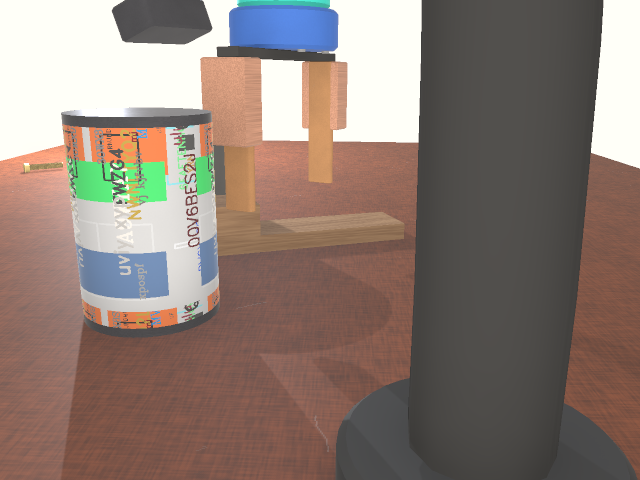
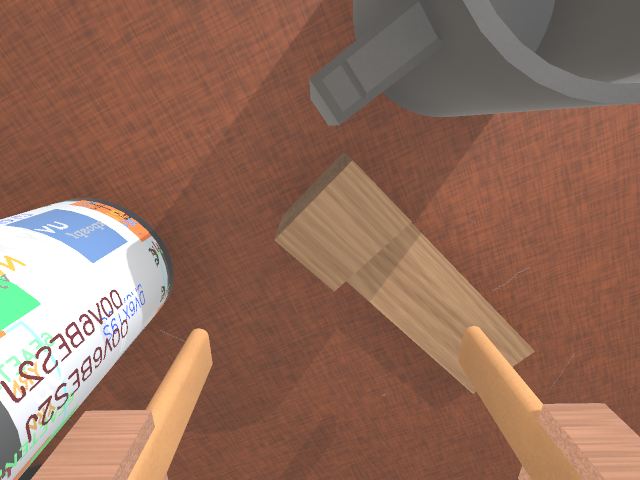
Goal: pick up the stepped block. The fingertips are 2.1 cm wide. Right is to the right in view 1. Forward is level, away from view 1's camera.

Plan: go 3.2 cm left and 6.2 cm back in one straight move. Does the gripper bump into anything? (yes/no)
yes
